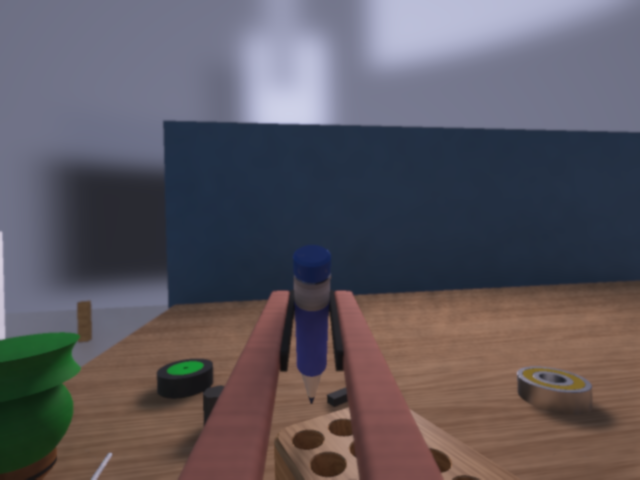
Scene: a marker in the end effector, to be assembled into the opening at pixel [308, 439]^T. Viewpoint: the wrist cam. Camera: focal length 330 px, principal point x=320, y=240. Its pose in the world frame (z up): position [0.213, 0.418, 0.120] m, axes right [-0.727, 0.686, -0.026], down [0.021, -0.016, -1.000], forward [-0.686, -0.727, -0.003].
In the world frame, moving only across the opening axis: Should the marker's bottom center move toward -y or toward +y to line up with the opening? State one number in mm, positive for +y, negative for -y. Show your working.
Move to the right ≈ -2.0 mm, along [-0.76, 0.65, 0.00]
Move further from the camera ≈ -16.7 mm, along [-0.65, -0.76, 0.00]
y: -2.0 × 0.65 + -16.7 × -0.76 = 11.4 mm
Answer: 11.4
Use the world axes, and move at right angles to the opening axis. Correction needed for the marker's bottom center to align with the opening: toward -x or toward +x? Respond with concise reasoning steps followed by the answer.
Move to the right ≈ -2.0 mm, along [-0.76, 0.65, 0.00]
Move further from the camera ≈ -16.7 mm, along [-0.65, -0.76, 0.00]
x: -2.0 × -0.76 + -16.7 × -0.65 = 12.4 mm
Answer: +x
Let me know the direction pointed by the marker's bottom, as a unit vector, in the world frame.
[-0.33, -0.40, -0.86]
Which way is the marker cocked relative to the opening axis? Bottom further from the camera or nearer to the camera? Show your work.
If it were straight, the marker would be seen about 64° from end-on
It's seen about 32° from end-on
Its rear end leans 64 - 32 = 32° nearer to the camera, so its bottom points further from the camera
Answer: further
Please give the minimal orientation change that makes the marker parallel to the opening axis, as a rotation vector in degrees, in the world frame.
[24, -20, 0]
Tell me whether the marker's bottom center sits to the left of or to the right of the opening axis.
right
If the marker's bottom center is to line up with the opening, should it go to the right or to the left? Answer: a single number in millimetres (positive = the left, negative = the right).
2.0
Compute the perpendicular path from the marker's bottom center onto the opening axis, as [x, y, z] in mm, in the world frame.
[12.4, 11.4, 0.0]
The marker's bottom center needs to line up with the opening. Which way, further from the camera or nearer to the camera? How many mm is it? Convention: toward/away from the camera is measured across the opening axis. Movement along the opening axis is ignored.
nearer, 16.7 mm
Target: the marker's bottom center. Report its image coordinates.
x=311, y=402
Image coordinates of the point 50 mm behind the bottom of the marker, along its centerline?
x=311, y=327
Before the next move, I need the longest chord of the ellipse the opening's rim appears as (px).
32 px
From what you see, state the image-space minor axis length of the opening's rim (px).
19 px
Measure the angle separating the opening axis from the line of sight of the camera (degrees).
59°
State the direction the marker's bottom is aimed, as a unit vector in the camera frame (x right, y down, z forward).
[-0.02, 0.85, 0.52]
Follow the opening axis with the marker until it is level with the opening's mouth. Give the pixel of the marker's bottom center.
x=311, y=417
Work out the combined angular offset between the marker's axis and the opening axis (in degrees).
31°
